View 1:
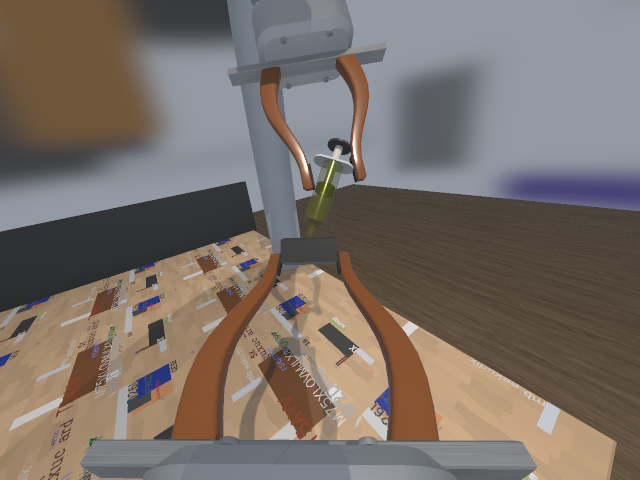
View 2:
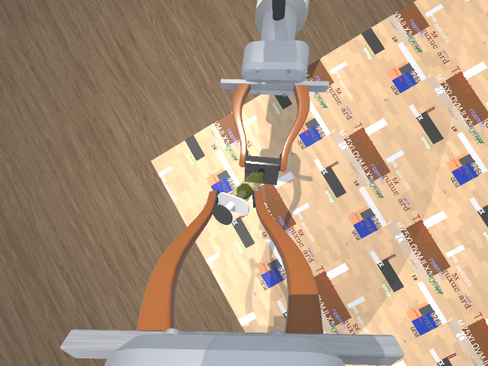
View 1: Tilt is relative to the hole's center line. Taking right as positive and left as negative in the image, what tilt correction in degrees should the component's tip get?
19°
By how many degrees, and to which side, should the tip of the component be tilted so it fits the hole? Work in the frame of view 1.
19° to the right
